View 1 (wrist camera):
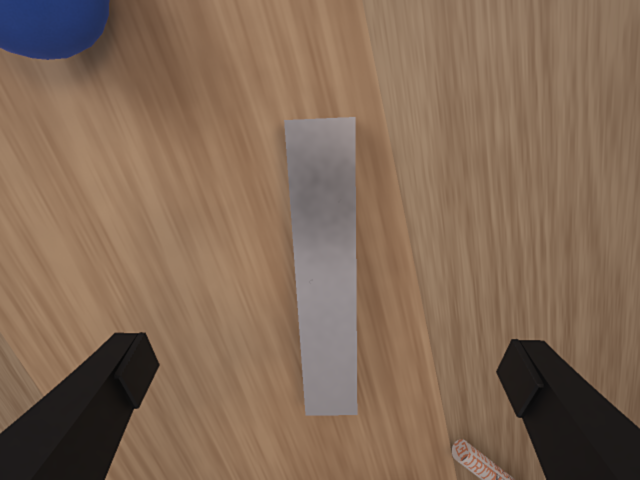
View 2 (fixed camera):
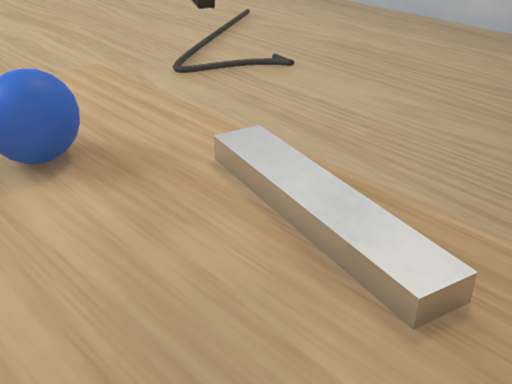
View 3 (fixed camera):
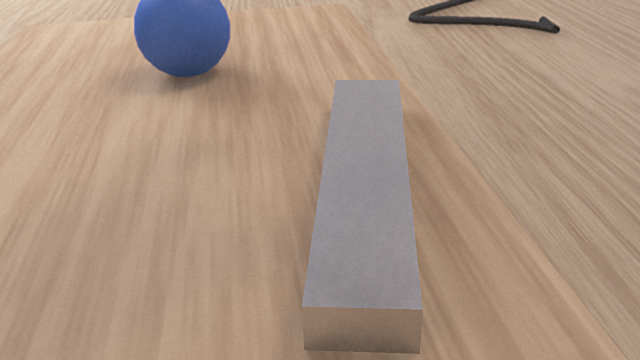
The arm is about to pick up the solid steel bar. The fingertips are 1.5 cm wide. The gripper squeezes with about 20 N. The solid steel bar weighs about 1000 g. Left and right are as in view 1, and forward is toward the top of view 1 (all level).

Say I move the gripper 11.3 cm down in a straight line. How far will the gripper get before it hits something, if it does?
All the way
